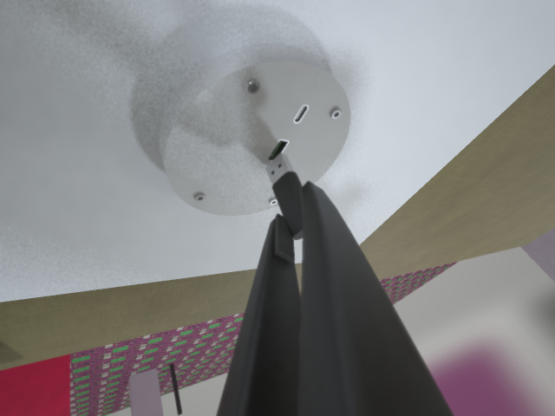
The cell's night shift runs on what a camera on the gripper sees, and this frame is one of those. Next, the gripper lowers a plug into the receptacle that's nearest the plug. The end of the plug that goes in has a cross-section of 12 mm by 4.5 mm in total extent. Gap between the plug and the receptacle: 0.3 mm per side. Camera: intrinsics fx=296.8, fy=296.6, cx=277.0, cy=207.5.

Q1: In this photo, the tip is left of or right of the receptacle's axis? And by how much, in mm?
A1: 3.4 mm left
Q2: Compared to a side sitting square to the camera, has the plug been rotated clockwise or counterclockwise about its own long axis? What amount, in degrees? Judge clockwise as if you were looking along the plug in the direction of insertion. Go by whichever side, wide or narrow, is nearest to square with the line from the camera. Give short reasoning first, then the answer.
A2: Across its tip, its midline runs from (268, 169) to (283, 153)
Square to the camera, that would run from (264, 166) to (287, 156)
So it's rolled about 34° counterclockwise
Answer: 34 degrees counterclockwise
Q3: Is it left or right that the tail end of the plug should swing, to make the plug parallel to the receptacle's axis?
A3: Right
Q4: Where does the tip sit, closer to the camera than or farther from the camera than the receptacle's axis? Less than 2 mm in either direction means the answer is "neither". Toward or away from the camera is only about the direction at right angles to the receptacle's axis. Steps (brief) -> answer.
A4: Tip at (275, 161), receptacle at (278, 150)
Gap along the axis ≈ 2.4 mm
Pushed straight in, it lands at (274, 158)
Its miss has a component of 4.4 px farther from the camera
Scale that way ≈ 1.35 px/mm
Offset = 4.4 / 1.35 = 3.3 mm
Answer: Farther
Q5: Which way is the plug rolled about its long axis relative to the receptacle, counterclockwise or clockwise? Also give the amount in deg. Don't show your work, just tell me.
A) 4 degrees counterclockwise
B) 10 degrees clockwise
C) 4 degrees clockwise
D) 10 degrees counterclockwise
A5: B
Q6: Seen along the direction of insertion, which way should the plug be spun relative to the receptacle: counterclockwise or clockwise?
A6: It should be spun counterclockwise.
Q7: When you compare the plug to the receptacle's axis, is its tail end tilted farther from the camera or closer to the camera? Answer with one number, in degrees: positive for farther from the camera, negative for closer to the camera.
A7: 3
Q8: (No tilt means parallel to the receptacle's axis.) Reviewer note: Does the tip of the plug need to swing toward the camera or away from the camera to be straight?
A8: The tip needs to swing 3° away from the camera.
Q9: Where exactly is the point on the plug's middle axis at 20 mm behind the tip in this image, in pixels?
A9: (289, 193)
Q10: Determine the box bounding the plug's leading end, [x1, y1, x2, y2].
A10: [265, 152, 286, 170]
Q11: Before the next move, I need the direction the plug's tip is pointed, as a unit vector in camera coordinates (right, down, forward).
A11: [-0.32, -0.82, 0.47]
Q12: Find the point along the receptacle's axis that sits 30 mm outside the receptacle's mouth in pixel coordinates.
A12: (303, 196)
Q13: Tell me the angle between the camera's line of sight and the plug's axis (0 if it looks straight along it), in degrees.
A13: 53
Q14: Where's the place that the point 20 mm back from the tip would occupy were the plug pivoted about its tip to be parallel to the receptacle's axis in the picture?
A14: (291, 191)
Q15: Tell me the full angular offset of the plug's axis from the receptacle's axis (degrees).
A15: 5
